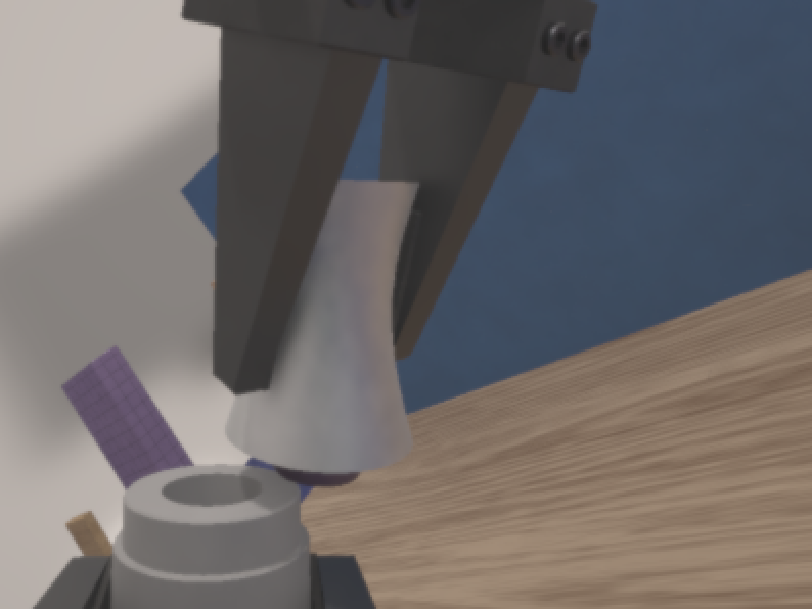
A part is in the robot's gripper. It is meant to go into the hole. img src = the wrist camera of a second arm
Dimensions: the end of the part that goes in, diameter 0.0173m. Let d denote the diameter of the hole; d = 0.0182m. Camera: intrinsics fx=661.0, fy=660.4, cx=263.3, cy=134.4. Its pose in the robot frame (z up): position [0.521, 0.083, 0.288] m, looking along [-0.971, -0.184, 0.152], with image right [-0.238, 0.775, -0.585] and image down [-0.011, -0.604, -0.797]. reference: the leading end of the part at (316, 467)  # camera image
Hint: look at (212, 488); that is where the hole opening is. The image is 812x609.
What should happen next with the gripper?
Swing the part's back end 2.8 degrees left and 8.0 degrees away from the camera, pivoting on its tip. Move the part 19.2 mm left and 6.7 mm towards the camera. Then guide it straight in.

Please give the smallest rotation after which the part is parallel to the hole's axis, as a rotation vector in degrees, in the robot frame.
[5, -5, 5]

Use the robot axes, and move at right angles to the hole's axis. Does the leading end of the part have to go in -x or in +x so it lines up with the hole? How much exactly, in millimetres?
+x, 11.0 mm

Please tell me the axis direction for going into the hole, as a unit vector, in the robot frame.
[0.18, -0.55, -0.82]

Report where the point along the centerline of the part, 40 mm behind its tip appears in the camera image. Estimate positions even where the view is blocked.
(323, 255)

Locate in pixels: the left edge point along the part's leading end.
(273, 465)

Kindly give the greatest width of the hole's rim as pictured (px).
102 px

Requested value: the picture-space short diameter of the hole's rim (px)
33 px

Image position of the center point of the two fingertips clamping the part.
(319, 368)

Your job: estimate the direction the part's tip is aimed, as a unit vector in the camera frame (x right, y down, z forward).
[-0.04, 1.00, -0.06]

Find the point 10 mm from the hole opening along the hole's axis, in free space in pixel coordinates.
(213, 429)

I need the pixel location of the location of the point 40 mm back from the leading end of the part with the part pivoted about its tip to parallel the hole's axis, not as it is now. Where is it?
(311, 253)

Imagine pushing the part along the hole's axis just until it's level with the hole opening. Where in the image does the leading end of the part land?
(316, 476)

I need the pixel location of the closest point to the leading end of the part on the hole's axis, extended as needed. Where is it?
(212, 479)
